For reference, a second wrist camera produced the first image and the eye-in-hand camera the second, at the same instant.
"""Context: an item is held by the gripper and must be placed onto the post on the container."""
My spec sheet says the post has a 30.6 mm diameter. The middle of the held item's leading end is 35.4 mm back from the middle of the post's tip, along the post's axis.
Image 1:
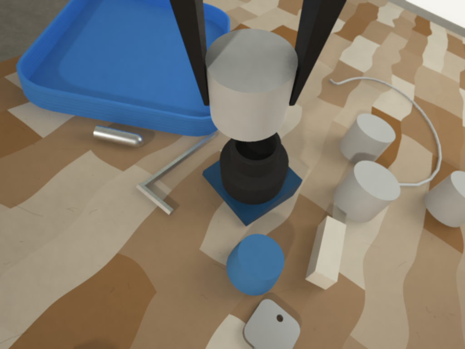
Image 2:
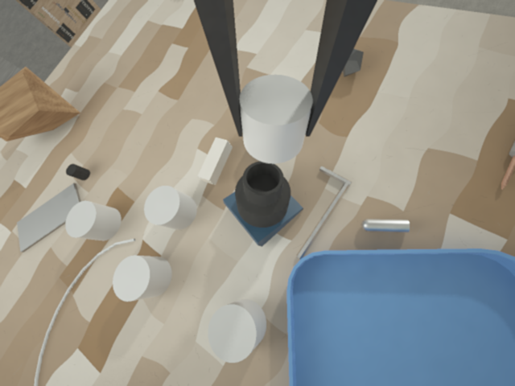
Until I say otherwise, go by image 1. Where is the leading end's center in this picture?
x=248, y=110
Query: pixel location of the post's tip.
x=255, y=142
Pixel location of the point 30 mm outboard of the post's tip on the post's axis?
x=259, y=109
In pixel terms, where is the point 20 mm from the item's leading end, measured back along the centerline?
x=250, y=80
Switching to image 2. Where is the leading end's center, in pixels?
x=273, y=139
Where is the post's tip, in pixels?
x=263, y=177
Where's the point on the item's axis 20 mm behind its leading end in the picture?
x=274, y=115
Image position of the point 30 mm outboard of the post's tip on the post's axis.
x=263, y=151
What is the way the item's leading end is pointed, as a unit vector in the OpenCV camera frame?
[0.00, 0.48, 0.88]
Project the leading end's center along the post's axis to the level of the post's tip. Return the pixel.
x=271, y=171
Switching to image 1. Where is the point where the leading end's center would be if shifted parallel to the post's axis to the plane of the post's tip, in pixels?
x=246, y=149
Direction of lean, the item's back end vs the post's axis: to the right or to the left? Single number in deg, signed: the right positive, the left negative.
0
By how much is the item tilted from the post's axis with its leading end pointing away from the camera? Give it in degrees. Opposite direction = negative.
-1
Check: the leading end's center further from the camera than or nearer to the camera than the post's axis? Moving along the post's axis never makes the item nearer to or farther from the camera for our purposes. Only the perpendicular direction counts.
Nearer
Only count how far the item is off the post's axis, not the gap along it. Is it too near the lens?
Yes
